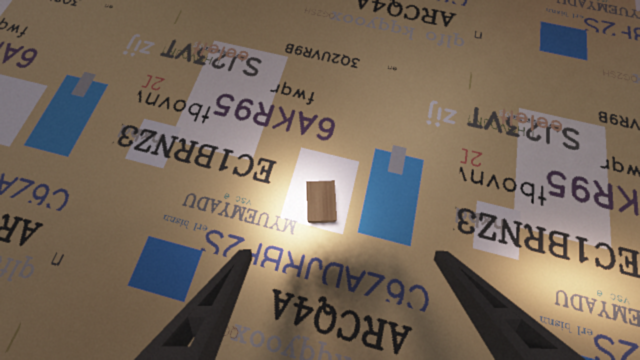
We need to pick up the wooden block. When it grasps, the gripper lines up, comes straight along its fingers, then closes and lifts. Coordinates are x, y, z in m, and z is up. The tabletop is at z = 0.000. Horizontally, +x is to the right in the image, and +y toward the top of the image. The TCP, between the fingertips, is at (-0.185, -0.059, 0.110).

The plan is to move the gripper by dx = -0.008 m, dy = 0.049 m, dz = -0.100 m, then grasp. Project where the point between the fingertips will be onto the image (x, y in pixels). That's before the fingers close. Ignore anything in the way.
(320, 187)

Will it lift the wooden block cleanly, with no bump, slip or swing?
Yes.

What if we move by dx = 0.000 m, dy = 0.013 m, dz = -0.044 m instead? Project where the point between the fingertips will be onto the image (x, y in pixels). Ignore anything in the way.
(335, 227)

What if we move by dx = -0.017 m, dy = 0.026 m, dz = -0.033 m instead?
(307, 202)

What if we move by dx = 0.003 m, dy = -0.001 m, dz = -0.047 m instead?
(341, 250)
